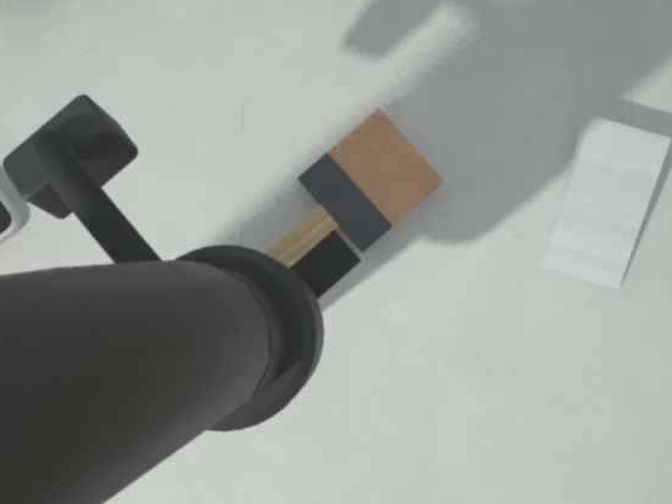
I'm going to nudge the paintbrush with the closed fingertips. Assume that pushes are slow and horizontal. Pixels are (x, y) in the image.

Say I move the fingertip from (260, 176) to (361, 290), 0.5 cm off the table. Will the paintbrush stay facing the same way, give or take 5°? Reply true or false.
false
